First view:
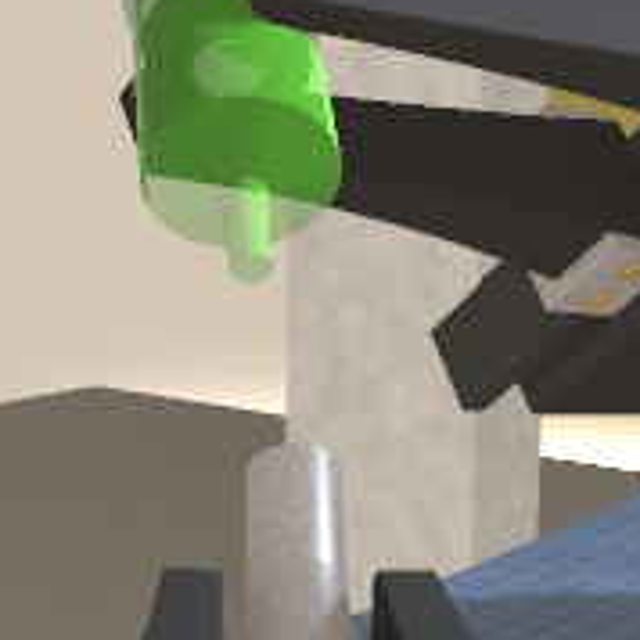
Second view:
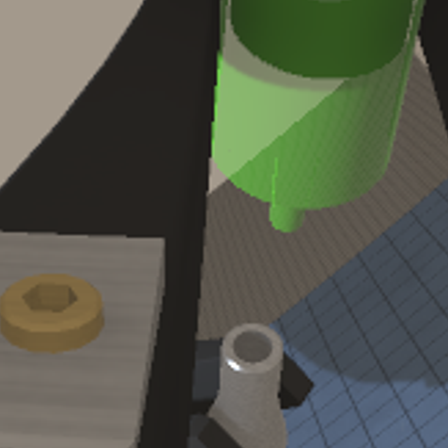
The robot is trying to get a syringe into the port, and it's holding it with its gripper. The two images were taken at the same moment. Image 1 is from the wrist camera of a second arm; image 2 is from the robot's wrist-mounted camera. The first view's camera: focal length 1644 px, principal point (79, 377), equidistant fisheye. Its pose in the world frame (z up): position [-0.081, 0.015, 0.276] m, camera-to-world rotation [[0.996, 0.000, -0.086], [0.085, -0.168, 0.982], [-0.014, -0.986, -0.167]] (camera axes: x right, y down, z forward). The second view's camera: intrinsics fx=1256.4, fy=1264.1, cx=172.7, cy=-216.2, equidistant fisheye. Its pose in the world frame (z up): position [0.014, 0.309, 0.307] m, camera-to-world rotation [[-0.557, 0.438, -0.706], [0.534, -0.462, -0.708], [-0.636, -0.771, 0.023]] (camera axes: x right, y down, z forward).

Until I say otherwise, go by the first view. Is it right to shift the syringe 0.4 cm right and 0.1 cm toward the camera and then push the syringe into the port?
Not yet. Tilt the syringe's back end 4° right, pivoting on its tip. Then make that move, and slide it straight in.

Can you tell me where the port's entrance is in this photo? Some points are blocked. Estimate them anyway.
(293, 469)

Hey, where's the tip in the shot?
(252, 269)

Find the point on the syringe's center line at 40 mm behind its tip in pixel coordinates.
(224, 36)

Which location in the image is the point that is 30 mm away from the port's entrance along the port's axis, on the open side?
(285, 237)

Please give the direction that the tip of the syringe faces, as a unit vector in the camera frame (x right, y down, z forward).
[0.01, 0.75, -0.66]

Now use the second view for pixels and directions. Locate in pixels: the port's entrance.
(252, 346)

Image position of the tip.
(286, 219)

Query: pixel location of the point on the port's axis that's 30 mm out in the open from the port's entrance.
(263, 217)

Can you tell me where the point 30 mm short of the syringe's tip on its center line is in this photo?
(315, 43)

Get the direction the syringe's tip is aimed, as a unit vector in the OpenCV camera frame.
[-0.05, 0.87, 0.49]

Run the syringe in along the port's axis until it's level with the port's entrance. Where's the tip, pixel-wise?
(274, 334)

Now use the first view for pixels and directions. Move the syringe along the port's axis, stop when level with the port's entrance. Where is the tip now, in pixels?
(255, 479)
